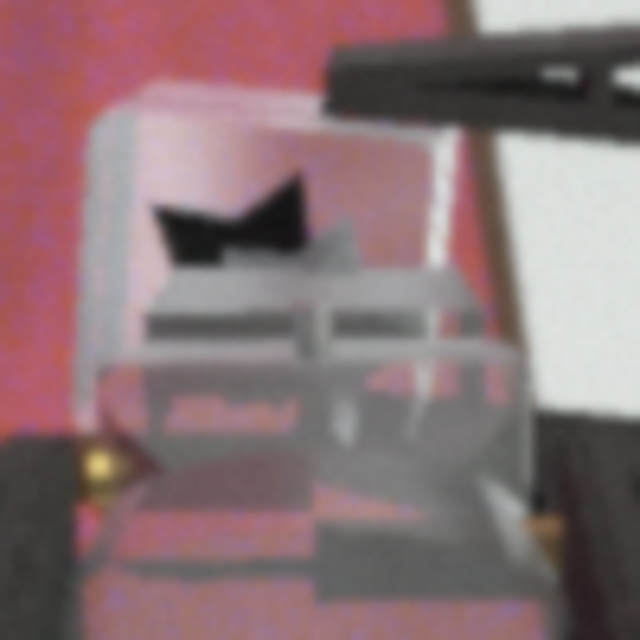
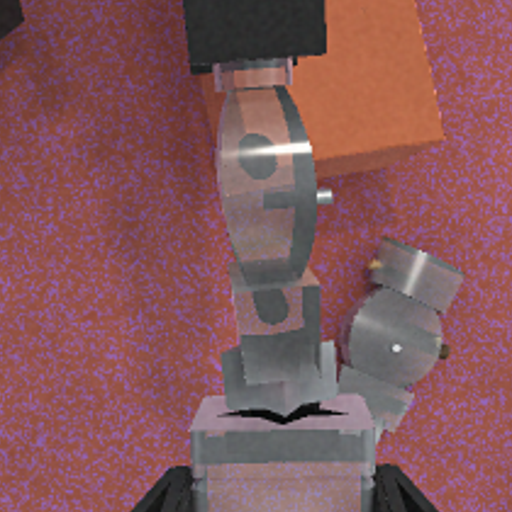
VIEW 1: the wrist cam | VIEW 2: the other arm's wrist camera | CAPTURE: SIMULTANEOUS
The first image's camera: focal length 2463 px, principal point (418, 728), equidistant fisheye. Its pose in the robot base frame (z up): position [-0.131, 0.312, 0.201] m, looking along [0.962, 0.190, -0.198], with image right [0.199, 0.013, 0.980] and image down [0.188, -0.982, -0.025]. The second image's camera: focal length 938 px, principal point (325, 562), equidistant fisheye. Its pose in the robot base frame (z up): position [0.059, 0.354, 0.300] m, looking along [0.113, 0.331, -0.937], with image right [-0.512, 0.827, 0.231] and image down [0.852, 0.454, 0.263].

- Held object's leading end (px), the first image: (315, 308)
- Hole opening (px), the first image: (249, 290)
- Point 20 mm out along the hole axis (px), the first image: (209, 342)
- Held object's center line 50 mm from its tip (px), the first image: (313, 533)
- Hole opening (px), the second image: (282, 410)
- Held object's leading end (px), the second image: (280, 399)
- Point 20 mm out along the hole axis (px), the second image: (281, 291)
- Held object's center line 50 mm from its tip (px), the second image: (253, 83)
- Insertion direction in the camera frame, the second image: [0.00, 0.94, 0.35]
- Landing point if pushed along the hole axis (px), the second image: (281, 418)
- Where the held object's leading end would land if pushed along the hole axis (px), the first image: (320, 300)

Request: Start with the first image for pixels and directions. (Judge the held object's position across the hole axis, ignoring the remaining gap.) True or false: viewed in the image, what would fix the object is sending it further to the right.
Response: False

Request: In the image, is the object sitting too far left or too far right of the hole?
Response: Right

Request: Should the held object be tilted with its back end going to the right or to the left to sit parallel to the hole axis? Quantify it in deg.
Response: Left, 7.3°

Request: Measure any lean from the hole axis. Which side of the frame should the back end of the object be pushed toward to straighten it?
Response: Left

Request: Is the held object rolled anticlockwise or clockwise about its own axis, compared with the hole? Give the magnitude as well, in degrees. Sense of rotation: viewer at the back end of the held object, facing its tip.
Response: Anticlockwise, 5.1°

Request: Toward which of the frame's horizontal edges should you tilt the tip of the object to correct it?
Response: Toward the bottom edge

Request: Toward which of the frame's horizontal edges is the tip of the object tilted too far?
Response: Toward the top edge

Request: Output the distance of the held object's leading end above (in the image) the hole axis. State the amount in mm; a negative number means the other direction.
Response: -1
